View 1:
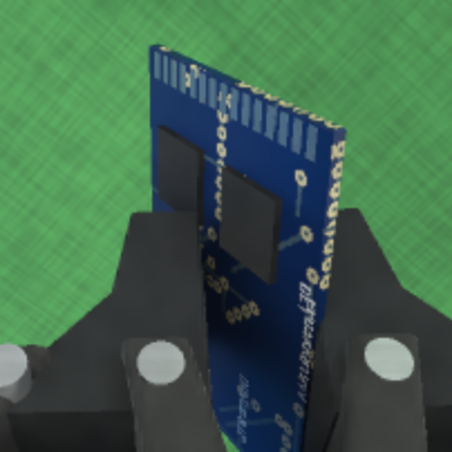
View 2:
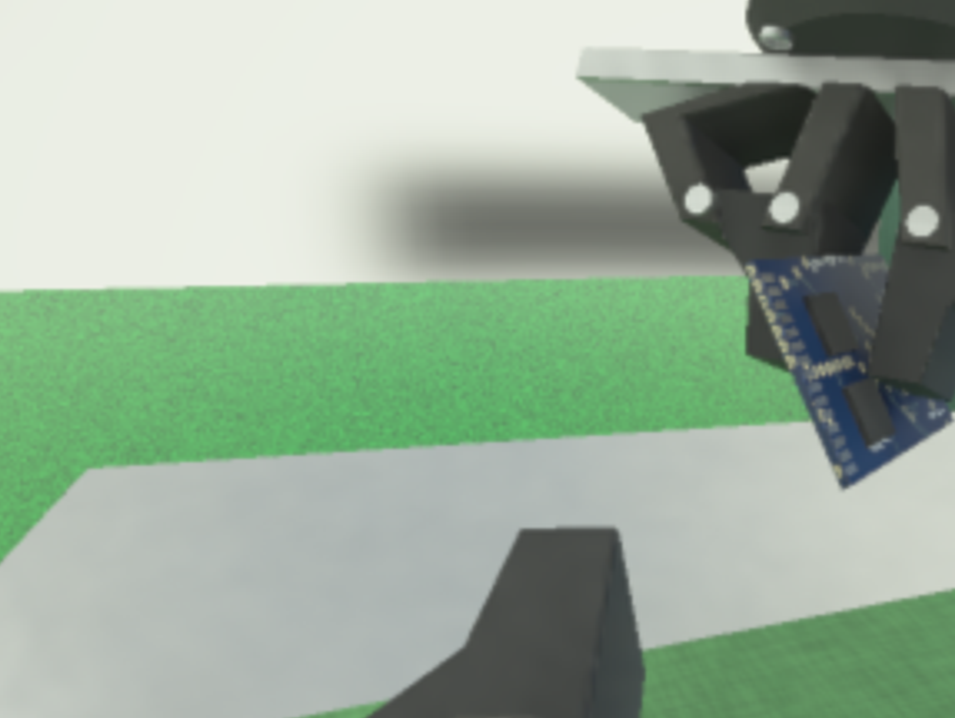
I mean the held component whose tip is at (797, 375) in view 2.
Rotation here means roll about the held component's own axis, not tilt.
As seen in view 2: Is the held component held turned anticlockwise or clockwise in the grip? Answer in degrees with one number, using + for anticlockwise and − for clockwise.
31
